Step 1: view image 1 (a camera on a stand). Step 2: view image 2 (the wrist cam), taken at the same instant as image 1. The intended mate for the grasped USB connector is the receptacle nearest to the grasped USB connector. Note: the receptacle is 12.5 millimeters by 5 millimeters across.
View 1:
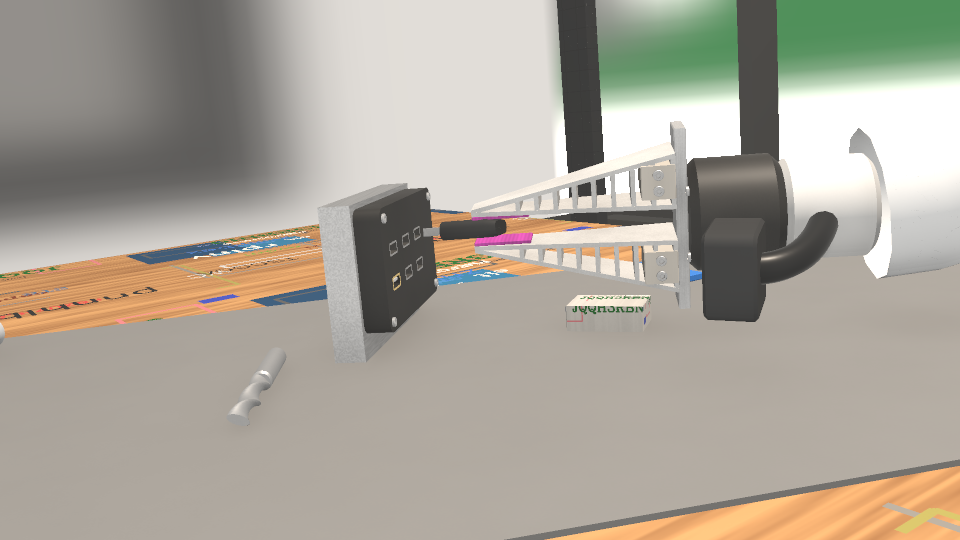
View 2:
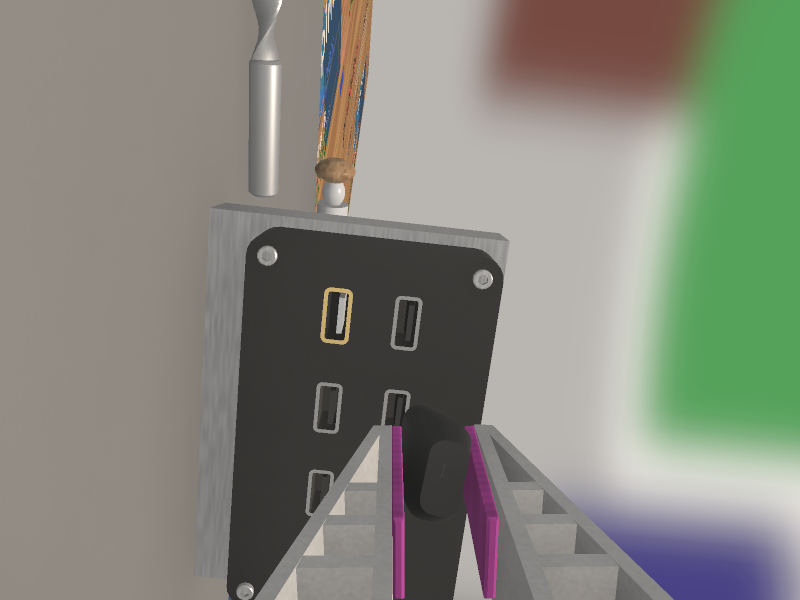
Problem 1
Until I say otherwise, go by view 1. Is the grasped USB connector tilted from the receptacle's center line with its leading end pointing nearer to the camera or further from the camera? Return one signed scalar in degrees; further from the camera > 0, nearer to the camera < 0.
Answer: 18
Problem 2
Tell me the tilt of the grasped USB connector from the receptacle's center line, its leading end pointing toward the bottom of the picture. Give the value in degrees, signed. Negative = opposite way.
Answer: 1
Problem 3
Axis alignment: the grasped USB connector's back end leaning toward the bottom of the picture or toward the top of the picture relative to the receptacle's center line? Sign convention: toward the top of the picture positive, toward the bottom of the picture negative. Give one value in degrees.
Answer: 1
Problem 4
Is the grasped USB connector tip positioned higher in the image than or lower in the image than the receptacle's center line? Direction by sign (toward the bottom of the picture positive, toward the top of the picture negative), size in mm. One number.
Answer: -3.8
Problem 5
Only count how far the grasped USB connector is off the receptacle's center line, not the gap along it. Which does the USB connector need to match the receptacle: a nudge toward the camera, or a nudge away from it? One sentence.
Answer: It needs a nudge away from the camera.
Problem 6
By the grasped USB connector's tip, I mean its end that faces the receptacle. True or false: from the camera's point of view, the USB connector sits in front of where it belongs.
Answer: True
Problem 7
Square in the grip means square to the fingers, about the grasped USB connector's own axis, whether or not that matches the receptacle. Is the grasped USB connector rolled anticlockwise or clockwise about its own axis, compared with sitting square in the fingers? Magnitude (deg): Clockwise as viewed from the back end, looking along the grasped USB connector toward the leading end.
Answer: 13° clockwise
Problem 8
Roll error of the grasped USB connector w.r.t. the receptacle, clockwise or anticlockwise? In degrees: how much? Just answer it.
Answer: 7° clockwise
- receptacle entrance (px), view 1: (405,240)
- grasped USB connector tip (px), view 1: (428,232)
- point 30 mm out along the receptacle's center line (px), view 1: (458,237)
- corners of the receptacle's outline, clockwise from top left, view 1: (402,237), (408,234), (409,242), (403,246)
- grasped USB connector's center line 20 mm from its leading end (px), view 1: (460,229)
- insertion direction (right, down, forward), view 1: [-0.98, 0.05, 0.19]
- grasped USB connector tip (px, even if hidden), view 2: (411,437)
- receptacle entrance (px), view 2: (395,415)
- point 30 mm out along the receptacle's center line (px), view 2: (396,471)
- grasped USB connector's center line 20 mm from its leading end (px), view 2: (423,452)
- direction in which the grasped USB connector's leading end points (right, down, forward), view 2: [-0.09, 0.06, 0.99]
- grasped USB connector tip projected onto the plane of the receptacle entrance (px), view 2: (410,414)
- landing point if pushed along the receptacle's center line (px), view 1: (404,233)
